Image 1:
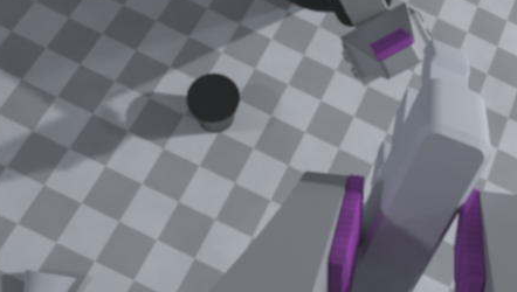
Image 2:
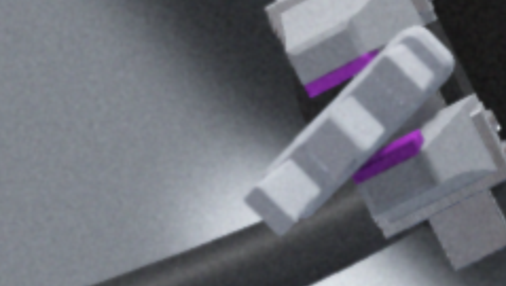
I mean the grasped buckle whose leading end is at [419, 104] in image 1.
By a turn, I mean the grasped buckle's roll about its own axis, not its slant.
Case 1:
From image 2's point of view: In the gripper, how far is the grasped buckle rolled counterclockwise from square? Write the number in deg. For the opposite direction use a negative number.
18

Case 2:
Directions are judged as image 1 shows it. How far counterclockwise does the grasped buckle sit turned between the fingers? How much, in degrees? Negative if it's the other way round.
-18

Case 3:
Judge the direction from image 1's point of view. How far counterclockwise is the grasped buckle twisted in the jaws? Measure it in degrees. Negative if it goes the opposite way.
-18

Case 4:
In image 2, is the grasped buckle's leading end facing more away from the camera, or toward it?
Toward

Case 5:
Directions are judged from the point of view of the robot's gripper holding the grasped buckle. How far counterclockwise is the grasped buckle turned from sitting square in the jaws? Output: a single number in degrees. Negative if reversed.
-18
